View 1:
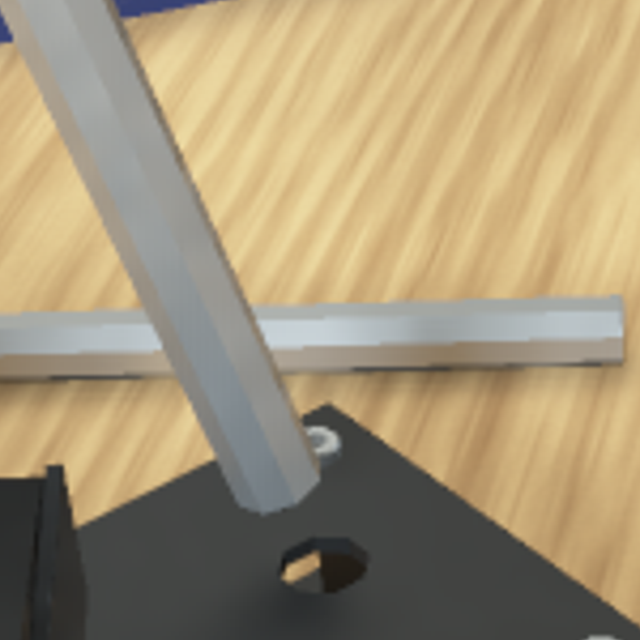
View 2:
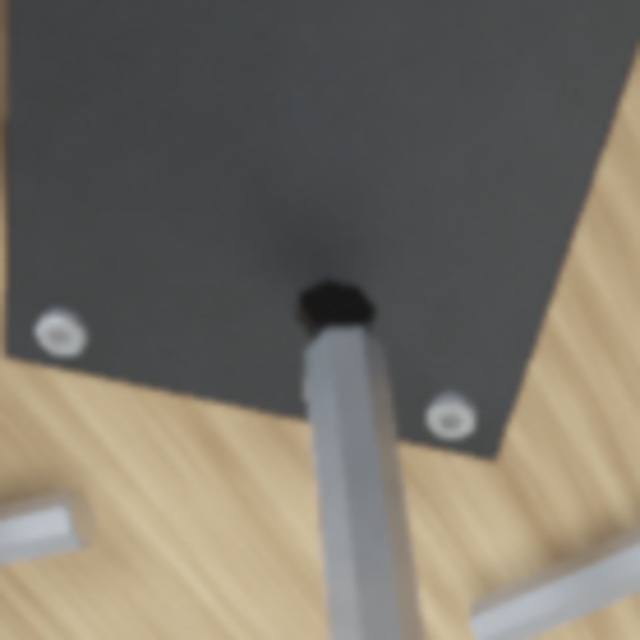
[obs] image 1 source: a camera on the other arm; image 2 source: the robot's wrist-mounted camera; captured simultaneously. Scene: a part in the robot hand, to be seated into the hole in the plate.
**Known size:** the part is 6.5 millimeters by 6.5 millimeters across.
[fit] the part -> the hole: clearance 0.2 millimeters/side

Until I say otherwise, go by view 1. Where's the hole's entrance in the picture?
[324, 564]

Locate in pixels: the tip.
[280, 485]

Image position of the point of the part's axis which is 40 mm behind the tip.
[69, 32]

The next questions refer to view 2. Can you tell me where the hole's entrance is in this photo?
[335, 313]

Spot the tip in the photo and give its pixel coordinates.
[344, 362]

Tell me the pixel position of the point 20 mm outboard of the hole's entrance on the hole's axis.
[306, 481]

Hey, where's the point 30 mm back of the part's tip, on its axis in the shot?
[370, 587]

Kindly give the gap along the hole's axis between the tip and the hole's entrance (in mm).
8.2 mm

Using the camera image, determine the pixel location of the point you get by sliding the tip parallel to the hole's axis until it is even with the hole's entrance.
[355, 295]

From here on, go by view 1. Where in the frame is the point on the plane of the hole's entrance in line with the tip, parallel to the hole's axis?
[290, 569]

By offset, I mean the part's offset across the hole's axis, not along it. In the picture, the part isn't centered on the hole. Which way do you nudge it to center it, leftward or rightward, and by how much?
Rightward, 2.7 mm

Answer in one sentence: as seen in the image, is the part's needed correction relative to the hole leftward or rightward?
Its needed correction is rightward.

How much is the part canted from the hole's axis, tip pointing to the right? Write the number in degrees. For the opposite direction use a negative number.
15

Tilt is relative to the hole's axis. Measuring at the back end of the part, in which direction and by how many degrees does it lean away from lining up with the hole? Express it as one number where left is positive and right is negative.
+15°
